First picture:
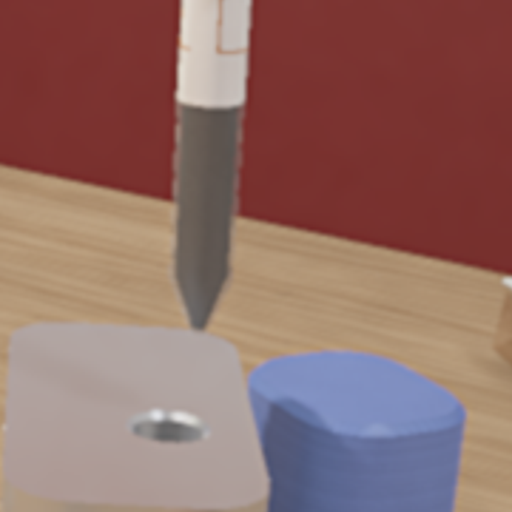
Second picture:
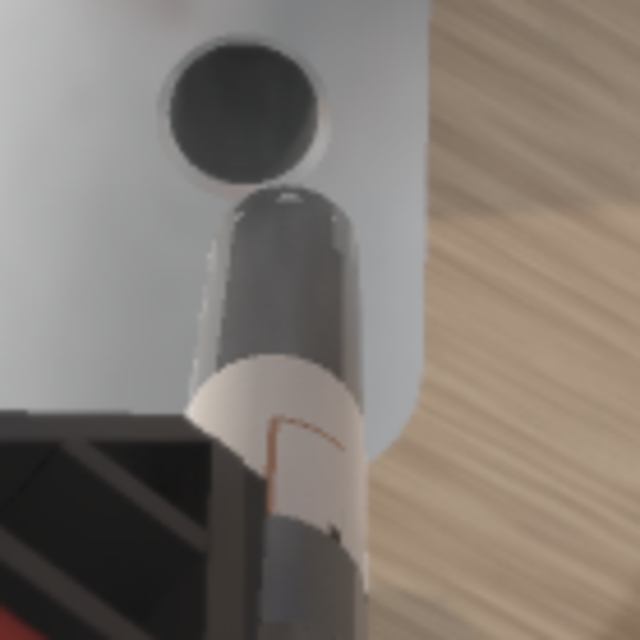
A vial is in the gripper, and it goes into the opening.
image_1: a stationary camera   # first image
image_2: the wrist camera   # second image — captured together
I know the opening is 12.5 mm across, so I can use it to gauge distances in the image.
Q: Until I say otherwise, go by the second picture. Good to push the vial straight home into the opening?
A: No. Shift the vial 3.6 mm left and 1.2 mm to the near side. Then slide it straight in.

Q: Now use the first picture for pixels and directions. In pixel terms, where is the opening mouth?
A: (168, 426)

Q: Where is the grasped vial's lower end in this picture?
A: (198, 332)

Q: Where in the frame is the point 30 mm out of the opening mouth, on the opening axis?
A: (181, 260)

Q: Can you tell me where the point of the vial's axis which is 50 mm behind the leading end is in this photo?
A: (214, 38)

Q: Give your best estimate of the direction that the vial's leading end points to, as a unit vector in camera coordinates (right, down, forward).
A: [-0.04, 0.96, 0.29]

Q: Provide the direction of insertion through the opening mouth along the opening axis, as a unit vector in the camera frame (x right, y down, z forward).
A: [-0.06, 0.95, 0.31]

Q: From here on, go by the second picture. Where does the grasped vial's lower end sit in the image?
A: (288, 210)

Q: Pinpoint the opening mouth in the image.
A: (243, 118)

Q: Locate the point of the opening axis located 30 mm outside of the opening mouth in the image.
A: (238, 255)

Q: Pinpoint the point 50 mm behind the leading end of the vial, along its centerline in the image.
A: (268, 517)

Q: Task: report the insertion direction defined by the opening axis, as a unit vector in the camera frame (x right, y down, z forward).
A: [-0.03, -0.37, 0.93]

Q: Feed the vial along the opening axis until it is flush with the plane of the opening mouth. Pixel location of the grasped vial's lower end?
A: (287, 133)

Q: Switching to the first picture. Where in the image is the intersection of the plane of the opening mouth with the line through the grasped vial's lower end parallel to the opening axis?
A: (189, 430)
